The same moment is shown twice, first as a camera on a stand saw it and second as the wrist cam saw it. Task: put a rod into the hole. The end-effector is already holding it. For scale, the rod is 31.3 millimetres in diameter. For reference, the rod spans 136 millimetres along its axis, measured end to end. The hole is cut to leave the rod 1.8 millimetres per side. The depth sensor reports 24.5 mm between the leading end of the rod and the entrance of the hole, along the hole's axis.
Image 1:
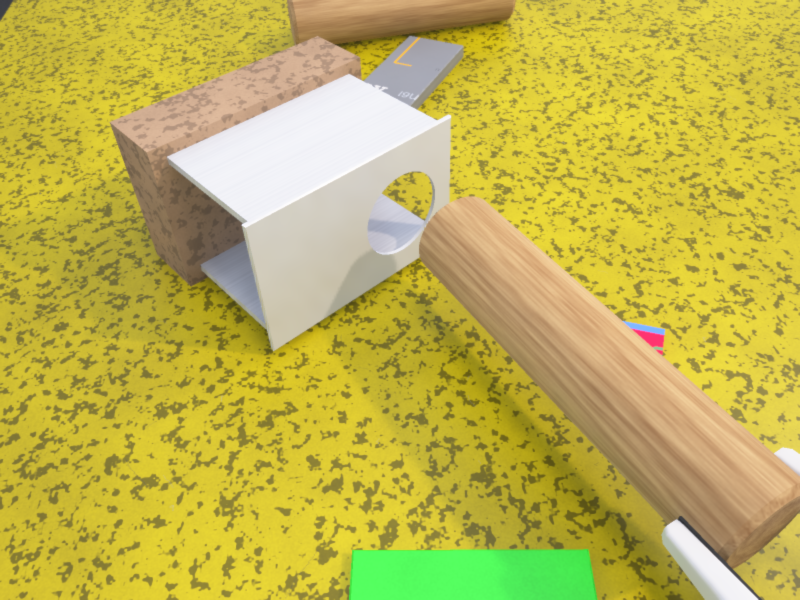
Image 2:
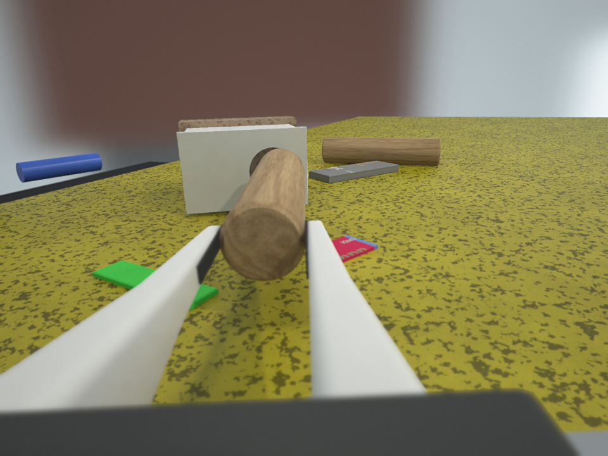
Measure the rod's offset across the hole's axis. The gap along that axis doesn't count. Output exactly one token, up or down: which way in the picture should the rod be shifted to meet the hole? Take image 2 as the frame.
down

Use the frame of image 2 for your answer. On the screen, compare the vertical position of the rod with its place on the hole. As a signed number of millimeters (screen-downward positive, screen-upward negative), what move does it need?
+4.4 mm

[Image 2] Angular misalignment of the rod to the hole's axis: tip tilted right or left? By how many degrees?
right, 11.8°

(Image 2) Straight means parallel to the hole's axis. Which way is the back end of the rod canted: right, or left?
It's canted left.

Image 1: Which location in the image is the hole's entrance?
(402, 213)

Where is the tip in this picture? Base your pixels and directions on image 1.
(452, 231)

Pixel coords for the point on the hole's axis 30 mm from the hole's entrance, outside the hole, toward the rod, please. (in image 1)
(458, 250)

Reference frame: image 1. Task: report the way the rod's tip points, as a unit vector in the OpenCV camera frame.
[-0.51, -0.59, 0.62]

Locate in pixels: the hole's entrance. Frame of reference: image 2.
(273, 171)

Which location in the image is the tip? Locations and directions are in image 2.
(281, 171)

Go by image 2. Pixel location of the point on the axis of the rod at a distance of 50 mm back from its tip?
(276, 188)

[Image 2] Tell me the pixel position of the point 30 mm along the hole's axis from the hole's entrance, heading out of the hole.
(279, 179)

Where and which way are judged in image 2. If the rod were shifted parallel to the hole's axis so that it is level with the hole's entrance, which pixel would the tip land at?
(276, 165)

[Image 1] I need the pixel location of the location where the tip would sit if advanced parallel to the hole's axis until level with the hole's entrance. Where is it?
(406, 202)

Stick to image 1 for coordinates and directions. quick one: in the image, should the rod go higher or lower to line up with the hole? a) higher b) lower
b

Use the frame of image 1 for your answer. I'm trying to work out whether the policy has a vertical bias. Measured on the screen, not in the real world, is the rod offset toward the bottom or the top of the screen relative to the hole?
Top
